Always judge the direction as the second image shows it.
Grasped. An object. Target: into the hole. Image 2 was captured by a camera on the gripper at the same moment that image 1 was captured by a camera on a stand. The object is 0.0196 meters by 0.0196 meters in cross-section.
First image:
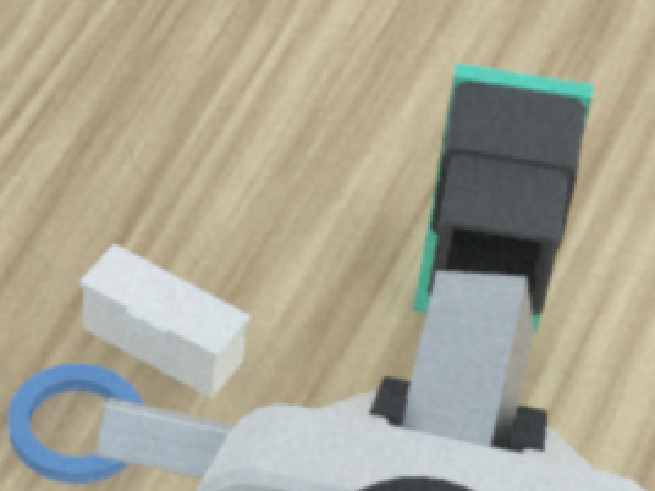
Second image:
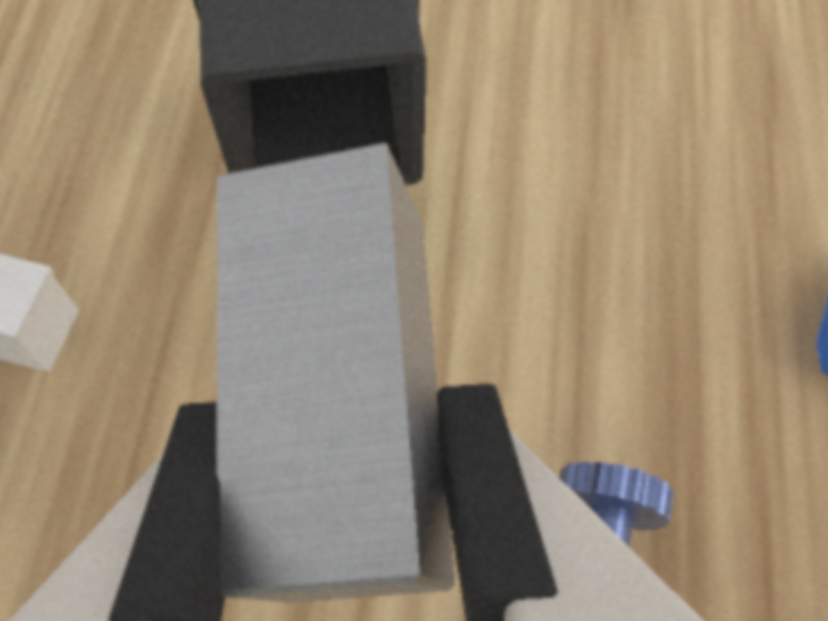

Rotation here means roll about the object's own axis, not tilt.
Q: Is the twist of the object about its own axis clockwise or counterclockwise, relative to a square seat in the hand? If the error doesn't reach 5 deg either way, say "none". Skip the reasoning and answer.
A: Counterclockwise
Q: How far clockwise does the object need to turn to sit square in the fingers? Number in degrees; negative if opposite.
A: 13
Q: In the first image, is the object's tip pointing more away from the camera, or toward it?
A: Away
